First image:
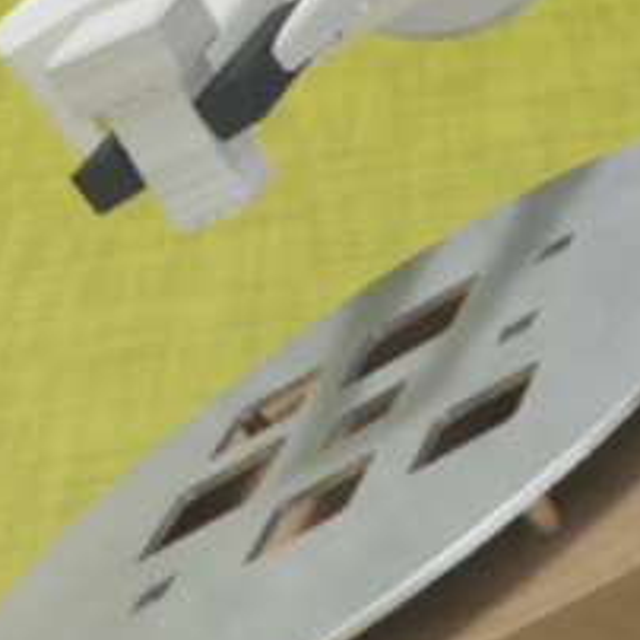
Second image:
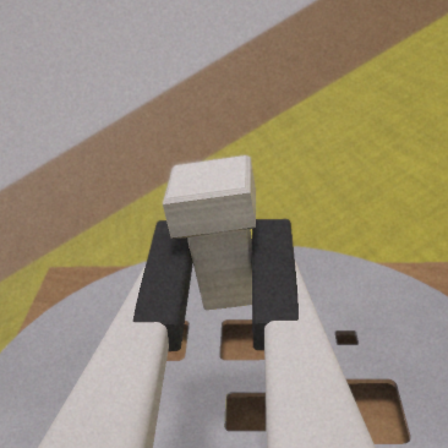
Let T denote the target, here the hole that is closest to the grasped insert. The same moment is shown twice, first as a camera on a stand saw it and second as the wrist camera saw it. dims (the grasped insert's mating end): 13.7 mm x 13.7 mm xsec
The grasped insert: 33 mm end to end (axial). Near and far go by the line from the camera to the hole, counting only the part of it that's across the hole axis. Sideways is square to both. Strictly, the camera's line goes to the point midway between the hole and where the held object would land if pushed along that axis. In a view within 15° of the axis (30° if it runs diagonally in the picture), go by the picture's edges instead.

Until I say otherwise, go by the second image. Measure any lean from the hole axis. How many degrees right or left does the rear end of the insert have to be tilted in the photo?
8° right.
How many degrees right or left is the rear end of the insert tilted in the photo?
8° left.
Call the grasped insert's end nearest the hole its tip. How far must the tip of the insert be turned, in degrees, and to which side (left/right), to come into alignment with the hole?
8 degrees, left
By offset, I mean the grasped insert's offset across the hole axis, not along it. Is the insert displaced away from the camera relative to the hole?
Yes
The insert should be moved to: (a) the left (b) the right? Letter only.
b
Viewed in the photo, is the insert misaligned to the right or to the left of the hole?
Left
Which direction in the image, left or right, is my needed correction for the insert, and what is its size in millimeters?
Right, 4.2 mm
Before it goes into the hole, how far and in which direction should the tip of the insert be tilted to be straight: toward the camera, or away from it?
2° away from the camera
